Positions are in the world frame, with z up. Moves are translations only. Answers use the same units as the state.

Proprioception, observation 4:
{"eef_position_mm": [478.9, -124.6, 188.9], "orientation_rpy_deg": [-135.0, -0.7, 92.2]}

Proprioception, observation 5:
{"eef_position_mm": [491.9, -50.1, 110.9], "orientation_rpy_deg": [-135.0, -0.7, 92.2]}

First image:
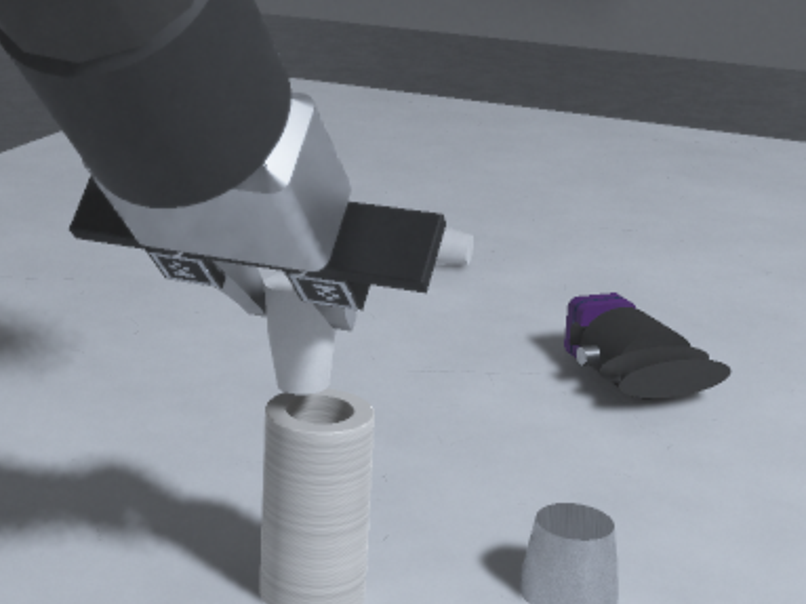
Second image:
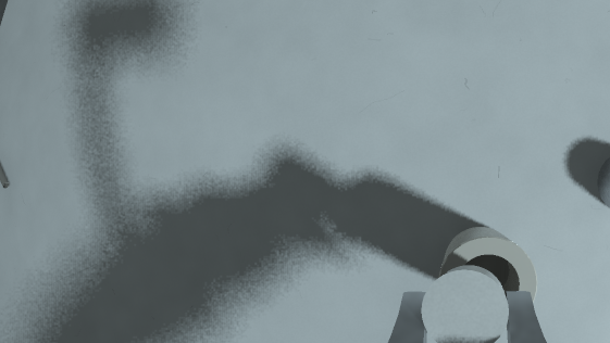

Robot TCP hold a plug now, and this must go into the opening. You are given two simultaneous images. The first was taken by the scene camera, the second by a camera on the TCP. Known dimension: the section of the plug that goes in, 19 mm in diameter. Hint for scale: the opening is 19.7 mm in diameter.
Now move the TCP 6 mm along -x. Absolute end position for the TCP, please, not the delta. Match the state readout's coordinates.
[485.9, -50.1, 110.9]
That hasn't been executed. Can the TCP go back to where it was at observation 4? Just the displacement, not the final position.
[-13.0, -74.5, 78.0]
